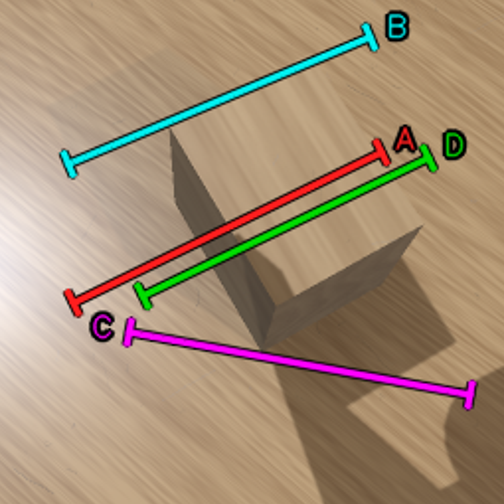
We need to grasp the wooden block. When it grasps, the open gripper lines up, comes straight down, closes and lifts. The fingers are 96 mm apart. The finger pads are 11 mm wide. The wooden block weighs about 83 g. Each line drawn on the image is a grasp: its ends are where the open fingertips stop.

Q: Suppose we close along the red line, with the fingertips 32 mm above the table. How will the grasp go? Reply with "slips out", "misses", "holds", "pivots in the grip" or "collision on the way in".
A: holds
